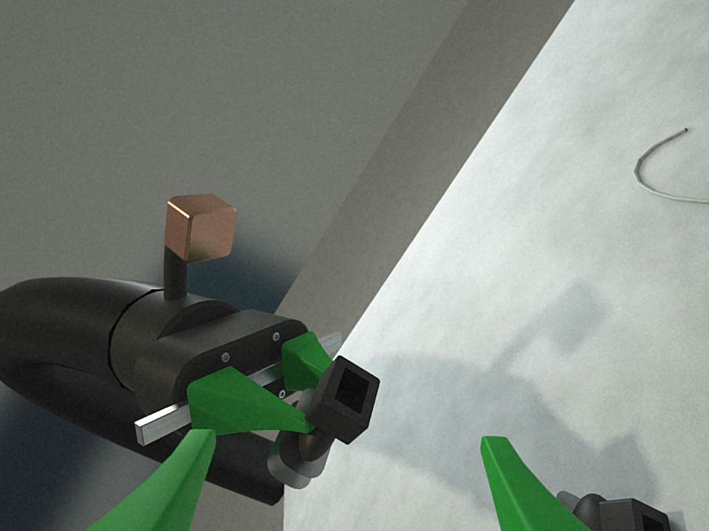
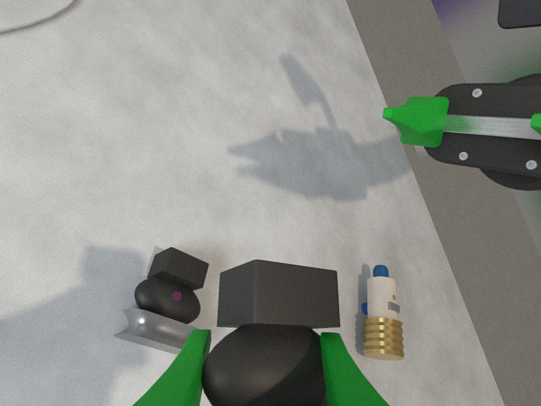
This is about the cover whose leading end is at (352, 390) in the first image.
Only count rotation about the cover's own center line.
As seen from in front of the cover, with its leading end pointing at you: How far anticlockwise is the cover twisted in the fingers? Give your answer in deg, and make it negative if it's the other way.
+30.9
